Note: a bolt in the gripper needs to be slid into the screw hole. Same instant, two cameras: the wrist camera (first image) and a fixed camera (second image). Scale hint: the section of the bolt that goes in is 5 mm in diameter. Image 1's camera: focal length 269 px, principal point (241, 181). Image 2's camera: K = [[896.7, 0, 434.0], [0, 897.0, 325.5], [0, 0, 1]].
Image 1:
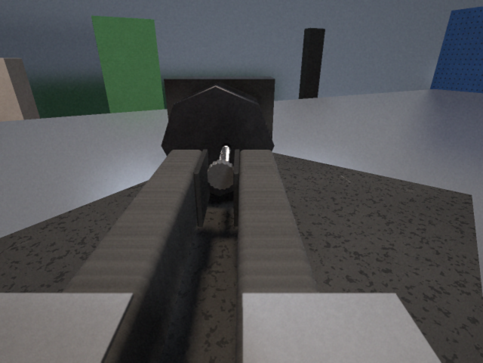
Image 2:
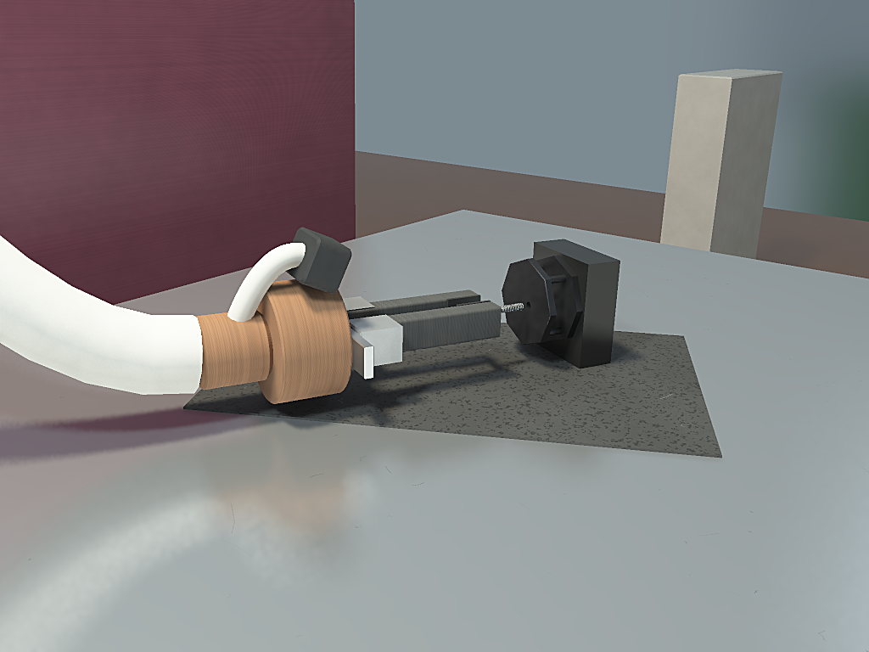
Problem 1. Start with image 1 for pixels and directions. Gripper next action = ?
It's lined up and straight, so guide it straight in.

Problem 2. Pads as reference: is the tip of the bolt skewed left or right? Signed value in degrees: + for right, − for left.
0

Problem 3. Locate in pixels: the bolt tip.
(225, 150)

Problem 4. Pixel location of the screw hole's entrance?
(226, 147)

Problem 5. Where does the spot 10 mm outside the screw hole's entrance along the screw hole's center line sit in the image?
(225, 153)

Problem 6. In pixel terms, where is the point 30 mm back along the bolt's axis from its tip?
(221, 172)

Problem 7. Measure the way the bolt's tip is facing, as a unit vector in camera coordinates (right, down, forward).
[0.01, -0.42, 0.91]

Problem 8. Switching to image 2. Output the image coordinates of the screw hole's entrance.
(528, 305)

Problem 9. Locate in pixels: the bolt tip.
(521, 306)

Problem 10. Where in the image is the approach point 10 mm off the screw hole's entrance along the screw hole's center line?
(516, 307)

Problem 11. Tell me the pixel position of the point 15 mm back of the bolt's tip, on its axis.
(503, 309)

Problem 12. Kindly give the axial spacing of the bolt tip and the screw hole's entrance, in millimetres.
5.3 mm

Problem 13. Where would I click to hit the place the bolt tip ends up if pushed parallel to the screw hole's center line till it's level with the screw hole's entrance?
(528, 305)

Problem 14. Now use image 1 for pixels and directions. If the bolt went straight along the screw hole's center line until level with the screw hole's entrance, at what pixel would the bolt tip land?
(226, 147)
